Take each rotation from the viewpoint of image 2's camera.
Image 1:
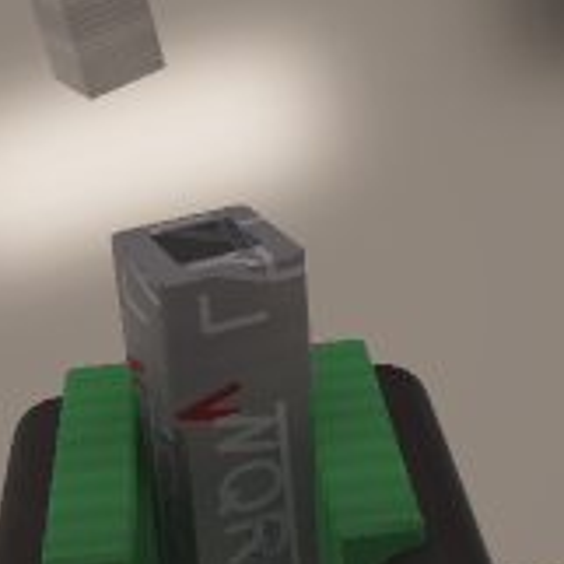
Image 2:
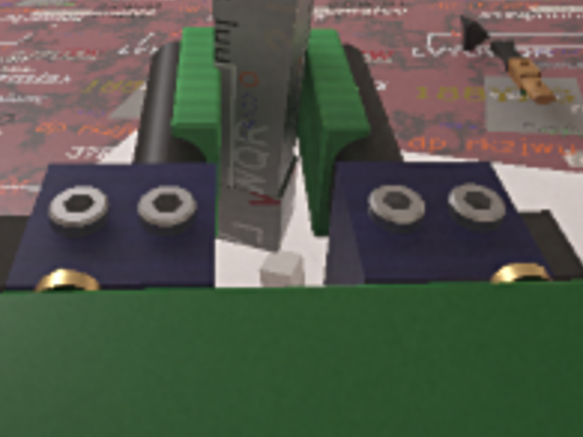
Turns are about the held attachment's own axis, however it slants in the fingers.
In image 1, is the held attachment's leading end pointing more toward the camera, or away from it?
Toward
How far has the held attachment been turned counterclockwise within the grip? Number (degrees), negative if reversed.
-19
